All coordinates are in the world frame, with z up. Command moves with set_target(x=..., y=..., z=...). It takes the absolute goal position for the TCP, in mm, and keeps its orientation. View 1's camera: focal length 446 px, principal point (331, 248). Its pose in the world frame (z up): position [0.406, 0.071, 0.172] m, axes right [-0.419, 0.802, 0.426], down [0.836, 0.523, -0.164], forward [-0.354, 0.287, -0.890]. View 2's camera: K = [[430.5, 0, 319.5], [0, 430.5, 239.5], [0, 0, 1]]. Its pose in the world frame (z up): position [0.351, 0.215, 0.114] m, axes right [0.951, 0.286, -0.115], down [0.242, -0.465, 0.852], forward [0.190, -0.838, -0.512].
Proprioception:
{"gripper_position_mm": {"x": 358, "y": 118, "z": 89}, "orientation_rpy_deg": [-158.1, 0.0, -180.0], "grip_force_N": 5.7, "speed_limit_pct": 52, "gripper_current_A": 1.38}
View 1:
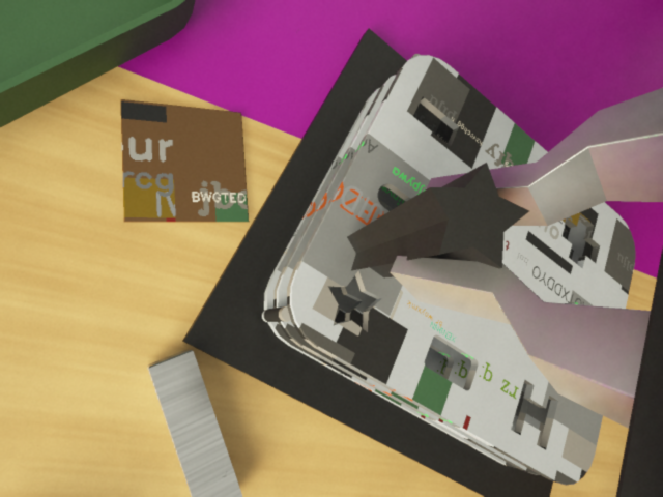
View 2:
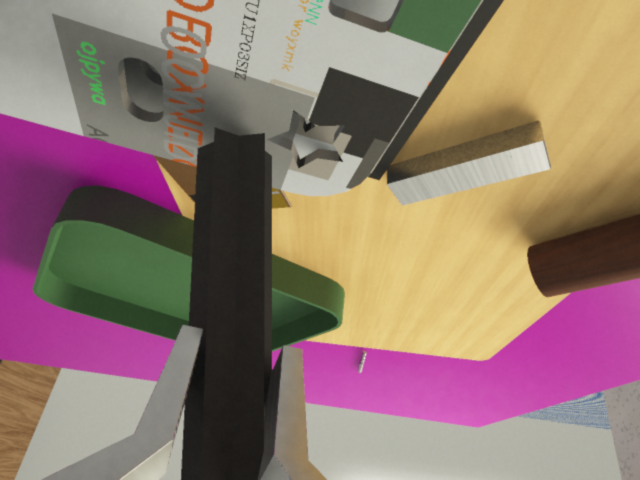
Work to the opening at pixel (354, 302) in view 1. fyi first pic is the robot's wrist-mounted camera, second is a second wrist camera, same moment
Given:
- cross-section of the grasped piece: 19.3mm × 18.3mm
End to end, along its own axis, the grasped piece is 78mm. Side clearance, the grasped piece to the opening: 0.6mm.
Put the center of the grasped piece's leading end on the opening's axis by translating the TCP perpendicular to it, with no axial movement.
set_target(x=376, y=122, z=89)

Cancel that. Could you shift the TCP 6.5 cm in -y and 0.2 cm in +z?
set_target(x=358, y=53, z=91)
